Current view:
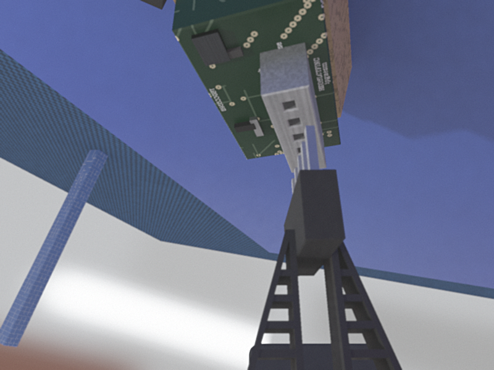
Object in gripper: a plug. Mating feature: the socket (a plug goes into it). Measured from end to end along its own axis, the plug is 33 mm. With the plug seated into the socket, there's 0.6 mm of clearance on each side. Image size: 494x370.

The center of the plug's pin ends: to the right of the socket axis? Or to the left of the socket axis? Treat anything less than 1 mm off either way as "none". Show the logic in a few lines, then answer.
Leading end at (301, 157), socket at (298, 137)
Gap along the axis ≈ 6.4 mm
Pushed straight in, it lands at (299, 140)
Its miss has a component of 0.8 px right
Scale that way ≈ 3.18 px/mm
Offset = 0.8 / 3.18 = 0.3 mm
=> none
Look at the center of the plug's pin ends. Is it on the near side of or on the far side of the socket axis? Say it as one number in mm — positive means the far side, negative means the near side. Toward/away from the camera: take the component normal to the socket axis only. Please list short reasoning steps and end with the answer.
Leading end at (301, 157), socket at (298, 137)
Gap along the axis ≈ 6.4 mm
Pushed straight in, it lands at (299, 140)
Its miss has a component of 2.5 px to the far side
Scale that way ≈ 1.76 px/mm
Offset = 2.5 / 1.76 = 1.4 mm
=> +1.4
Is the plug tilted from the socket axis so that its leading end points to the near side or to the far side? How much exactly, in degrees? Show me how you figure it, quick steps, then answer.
If it were straight, the plug would be seen about 59° from end-on
It's seen about 61° from end-on
Its back end leans 61 - 59 = 2° to the far side, so its leading end points to the near side
=> Near side, 2°
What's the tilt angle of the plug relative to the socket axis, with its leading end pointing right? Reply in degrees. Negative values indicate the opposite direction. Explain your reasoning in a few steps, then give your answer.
Leading end at (301, 157)
30 mm back along its center line: (310, 251)
If it were straight, that would be at (309, 250)
The difference has a component of 0.7 px right
At about 3.68 px/mm, that's 0.7 / 3.68 = 0.2 mm
Its back end leans asin(0.2 / 30) = 0° that way
=> 0
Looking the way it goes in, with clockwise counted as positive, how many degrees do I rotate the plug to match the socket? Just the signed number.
-17
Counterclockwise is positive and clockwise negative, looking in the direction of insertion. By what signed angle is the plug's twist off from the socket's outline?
-17°
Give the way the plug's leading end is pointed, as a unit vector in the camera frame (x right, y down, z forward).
[-0.02, -0.90, 0.43]
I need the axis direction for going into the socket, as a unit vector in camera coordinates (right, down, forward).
[0.00, -0.89, 0.46]
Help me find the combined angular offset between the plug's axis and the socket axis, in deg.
2°
